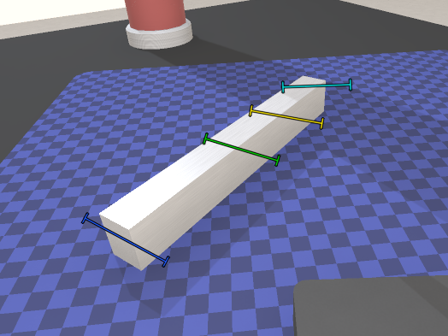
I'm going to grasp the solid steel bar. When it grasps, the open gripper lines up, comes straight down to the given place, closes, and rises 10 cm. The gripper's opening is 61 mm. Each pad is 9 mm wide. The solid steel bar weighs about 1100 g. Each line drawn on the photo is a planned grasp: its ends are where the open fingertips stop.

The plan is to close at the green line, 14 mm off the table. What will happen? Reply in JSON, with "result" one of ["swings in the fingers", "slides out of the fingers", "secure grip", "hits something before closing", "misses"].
{"result": "secure grip"}
